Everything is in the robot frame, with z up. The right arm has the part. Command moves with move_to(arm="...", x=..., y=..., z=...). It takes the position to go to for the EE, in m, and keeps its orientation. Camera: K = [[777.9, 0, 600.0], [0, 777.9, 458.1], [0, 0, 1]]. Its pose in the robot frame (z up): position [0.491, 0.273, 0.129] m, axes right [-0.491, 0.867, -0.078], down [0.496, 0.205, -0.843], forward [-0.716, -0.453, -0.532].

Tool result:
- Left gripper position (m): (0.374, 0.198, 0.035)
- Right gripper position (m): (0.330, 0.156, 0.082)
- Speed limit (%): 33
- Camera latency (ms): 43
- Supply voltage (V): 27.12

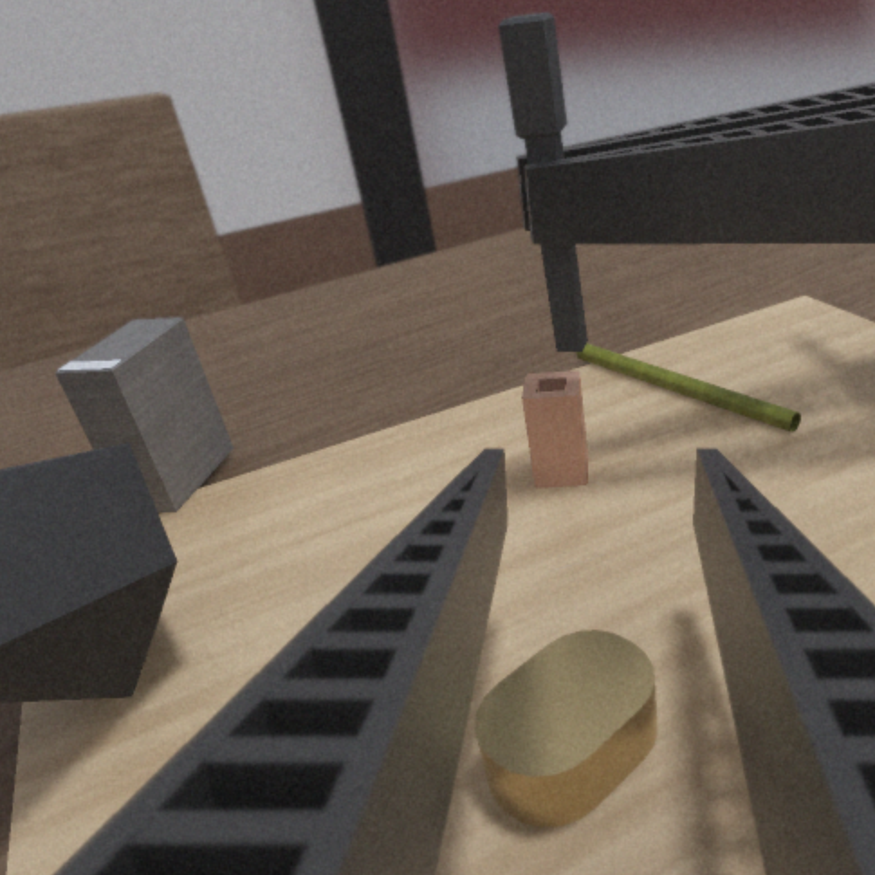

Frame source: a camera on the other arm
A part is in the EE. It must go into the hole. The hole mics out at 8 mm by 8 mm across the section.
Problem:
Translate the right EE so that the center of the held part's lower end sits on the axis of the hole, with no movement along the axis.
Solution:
move_to(arm="right", x=0.334, y=0.150, z=0.082)
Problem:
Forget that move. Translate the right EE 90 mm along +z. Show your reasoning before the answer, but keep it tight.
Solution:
Now at (0.330, 0.156, 0.082)
Move by (0.000, 0.000, 0.090)
x: 0.330 + 0.000 = 0.330
y: 0.156 + 0.000 = 0.156
z: 0.082 + 0.090 = 0.172
Answer: move_to(arm="right", x=0.330, y=0.156, z=0.172)
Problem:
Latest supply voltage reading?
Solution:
27.12 V
